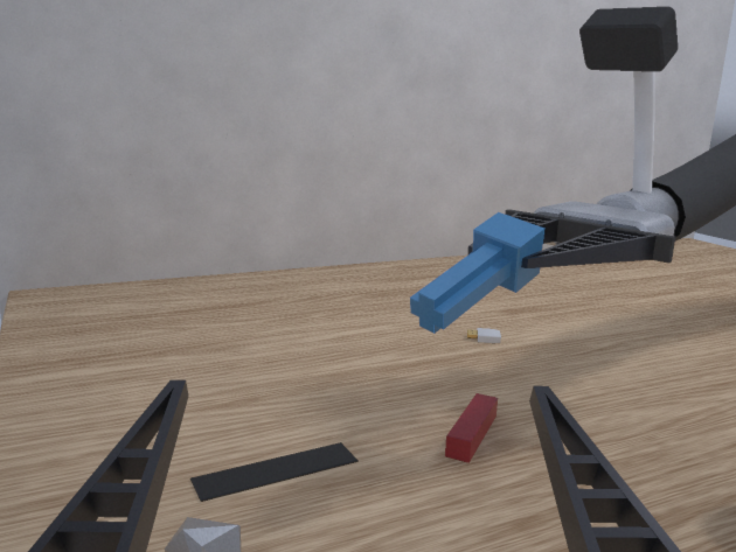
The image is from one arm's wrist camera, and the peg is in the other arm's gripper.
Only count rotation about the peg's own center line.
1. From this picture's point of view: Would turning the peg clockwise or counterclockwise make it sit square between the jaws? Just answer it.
counterclockwise
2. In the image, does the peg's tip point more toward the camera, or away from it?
toward
